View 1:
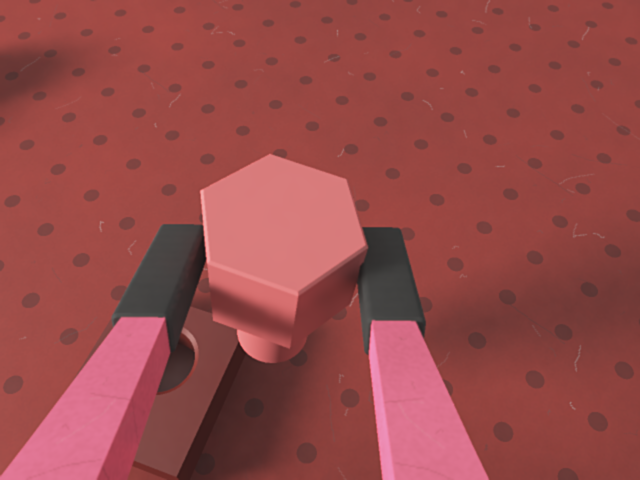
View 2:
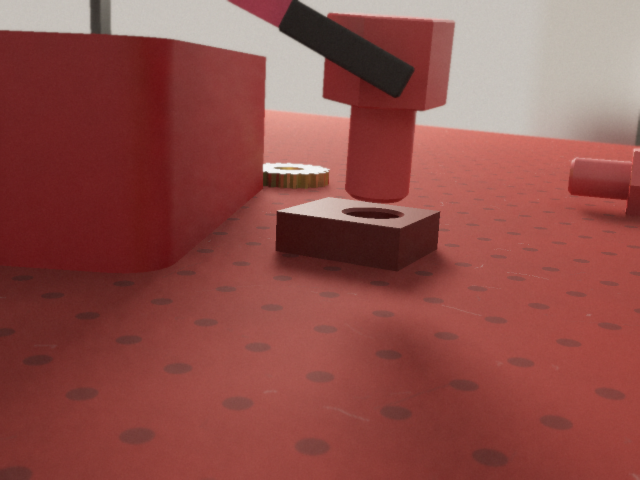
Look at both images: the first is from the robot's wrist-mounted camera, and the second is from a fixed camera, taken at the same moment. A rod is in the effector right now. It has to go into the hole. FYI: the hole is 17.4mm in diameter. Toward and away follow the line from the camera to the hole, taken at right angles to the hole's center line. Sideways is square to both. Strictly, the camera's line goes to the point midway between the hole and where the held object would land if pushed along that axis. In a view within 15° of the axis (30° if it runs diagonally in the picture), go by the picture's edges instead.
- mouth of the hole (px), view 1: (160, 357)
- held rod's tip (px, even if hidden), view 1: (272, 332)
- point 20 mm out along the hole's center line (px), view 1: (140, 324)
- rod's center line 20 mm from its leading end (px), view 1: (276, 291)
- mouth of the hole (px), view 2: (372, 212)
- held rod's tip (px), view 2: (376, 196)
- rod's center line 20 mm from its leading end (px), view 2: (382, 122)
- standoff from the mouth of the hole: 9.8 mm
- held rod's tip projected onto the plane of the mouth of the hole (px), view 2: (374, 232)
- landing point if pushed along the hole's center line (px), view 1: (274, 348)
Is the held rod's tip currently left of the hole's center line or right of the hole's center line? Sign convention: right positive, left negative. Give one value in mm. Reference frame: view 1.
+28.0
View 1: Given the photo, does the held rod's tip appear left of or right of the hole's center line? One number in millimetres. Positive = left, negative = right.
-28.0
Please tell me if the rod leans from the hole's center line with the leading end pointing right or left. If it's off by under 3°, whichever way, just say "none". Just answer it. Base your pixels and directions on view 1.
left
